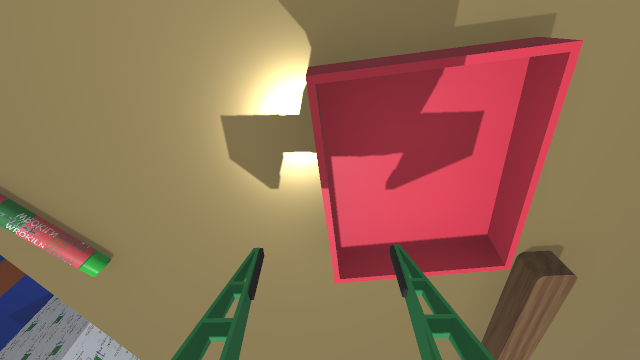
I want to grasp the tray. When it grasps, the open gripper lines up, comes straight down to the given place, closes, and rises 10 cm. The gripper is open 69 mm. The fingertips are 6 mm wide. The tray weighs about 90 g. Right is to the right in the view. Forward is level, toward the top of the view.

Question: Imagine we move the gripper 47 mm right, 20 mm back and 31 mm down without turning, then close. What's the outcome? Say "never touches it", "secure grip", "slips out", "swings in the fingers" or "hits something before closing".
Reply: hits something before closing

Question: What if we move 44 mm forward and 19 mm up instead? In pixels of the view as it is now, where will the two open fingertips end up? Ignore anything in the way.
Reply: (244, 207) and (413, 202)

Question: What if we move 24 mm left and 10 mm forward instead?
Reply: (217, 238) and (347, 235)
